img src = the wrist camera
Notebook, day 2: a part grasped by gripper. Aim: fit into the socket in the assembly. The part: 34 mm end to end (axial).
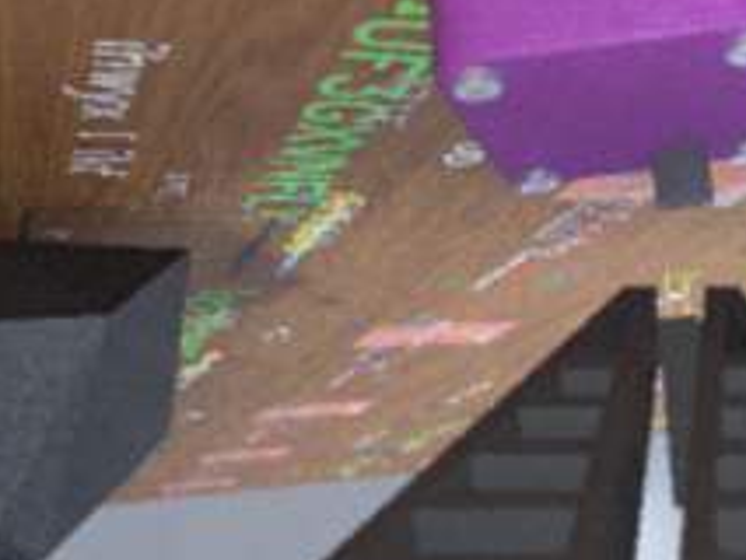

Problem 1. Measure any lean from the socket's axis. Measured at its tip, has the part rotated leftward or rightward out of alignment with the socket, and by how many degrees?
Rightward, 2°
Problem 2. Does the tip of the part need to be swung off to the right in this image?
No.
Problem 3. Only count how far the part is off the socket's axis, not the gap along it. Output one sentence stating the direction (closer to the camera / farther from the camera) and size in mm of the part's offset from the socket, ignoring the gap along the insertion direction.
The part is 4.0 mm farther from the camera.
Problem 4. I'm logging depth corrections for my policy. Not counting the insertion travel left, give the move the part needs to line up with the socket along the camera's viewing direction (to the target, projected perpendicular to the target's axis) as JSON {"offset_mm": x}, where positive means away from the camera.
{"offset_mm": -4.0}
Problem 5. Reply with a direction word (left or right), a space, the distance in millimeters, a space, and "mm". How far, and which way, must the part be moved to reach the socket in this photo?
right 3.0 mm
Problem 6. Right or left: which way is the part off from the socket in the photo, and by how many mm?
Left, 3.0 mm
